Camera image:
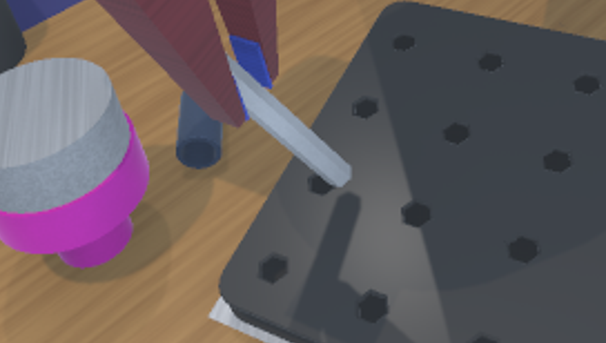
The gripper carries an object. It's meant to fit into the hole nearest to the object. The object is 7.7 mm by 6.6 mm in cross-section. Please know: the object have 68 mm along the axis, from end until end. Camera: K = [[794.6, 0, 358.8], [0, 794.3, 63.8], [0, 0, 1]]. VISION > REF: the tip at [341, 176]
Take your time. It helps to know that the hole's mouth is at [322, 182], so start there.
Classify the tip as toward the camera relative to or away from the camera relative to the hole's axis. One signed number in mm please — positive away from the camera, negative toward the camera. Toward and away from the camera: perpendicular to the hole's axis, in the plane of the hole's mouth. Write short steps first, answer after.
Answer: Tip at [341, 176], hole at [322, 182]
Gap along the axis ≈ 7.3 mm
Pushed straight in, it lands at [346, 190]
Its miss has a component of 16.5 px toward the camera
Scale that way ≈ 2.85 px/mm
Offset = 16.5 / 2.85 = 5.8 mm
Final answer: -5.8

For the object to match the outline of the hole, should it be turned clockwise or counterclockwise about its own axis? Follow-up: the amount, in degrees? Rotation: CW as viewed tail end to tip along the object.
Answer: Counterclockwise, 3°
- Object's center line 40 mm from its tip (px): [260, 105]
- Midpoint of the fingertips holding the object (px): [246, 99]
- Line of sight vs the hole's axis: 36°
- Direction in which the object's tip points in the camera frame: [0.48, 0.53, 0.70]
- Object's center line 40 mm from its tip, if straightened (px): [306, 85]
